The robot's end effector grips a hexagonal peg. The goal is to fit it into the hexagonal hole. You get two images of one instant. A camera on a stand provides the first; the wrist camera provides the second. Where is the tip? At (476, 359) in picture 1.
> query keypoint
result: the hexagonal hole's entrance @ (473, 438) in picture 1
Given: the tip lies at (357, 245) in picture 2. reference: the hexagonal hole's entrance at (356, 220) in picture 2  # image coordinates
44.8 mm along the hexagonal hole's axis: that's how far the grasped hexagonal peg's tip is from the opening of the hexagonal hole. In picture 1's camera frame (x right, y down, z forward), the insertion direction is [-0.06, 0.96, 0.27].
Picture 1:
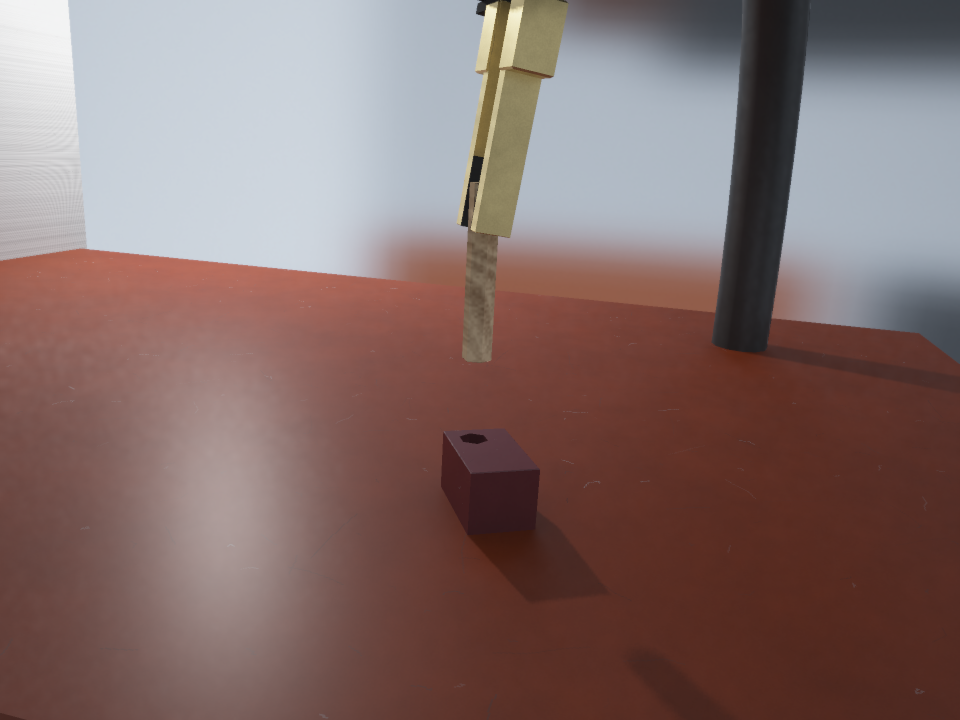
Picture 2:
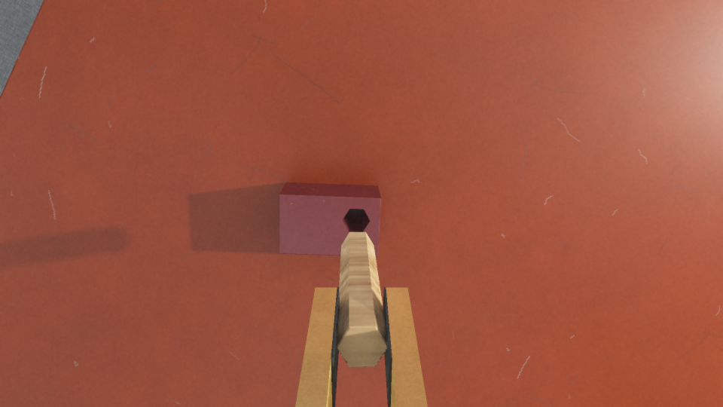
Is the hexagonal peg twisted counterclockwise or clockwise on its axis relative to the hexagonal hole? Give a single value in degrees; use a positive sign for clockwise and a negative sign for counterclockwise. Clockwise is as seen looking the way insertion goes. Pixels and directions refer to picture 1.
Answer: -3
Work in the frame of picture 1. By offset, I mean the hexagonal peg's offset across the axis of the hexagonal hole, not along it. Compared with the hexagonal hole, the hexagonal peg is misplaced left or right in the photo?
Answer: Left
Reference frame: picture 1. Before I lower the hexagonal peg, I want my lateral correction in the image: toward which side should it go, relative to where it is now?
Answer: The right.
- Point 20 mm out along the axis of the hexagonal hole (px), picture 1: (475, 403)
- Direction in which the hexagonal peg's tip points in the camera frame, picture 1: [-0.05, 0.96, 0.27]
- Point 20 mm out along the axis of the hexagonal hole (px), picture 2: (356, 231)
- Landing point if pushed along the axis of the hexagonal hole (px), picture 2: (356, 218)
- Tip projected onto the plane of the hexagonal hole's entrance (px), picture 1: (472, 438)
